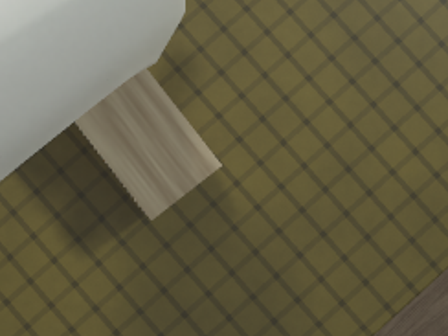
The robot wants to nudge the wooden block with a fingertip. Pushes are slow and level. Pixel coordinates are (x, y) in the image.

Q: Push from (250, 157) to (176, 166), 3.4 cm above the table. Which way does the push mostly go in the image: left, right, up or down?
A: left

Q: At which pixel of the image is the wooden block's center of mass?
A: (143, 140)

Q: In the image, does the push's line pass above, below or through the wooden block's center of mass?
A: Below it

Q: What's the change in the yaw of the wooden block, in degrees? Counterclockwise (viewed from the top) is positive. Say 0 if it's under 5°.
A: -32
